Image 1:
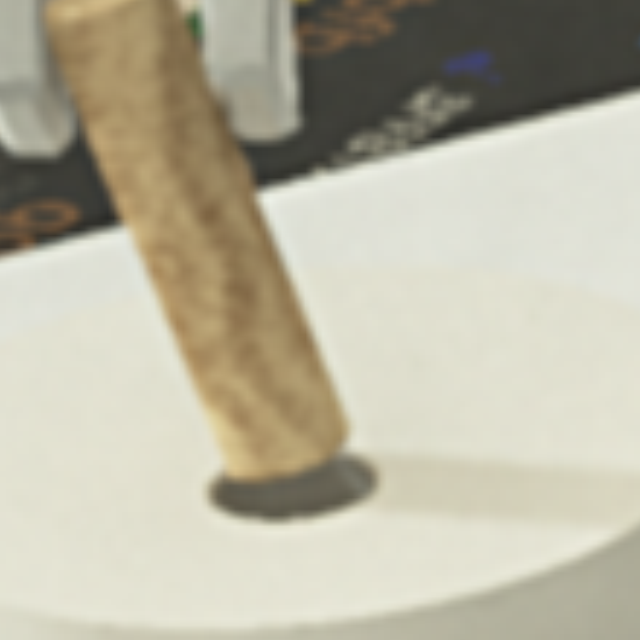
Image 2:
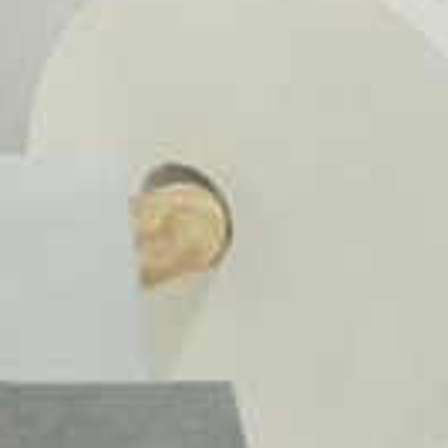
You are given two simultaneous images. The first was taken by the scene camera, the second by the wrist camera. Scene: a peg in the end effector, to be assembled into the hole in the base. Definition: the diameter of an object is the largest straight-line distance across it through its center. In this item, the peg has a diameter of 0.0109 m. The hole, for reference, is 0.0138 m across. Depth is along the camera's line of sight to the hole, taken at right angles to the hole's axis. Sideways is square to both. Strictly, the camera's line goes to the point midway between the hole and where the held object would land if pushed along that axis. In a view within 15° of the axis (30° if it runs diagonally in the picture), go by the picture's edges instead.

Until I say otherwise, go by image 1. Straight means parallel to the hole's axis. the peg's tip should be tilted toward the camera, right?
no

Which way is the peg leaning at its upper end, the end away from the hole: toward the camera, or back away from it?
Back away from it

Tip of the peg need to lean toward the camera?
No

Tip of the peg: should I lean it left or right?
Left.

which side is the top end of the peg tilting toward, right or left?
left

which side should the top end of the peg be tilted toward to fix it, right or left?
right

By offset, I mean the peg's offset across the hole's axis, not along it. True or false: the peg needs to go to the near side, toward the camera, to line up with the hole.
True
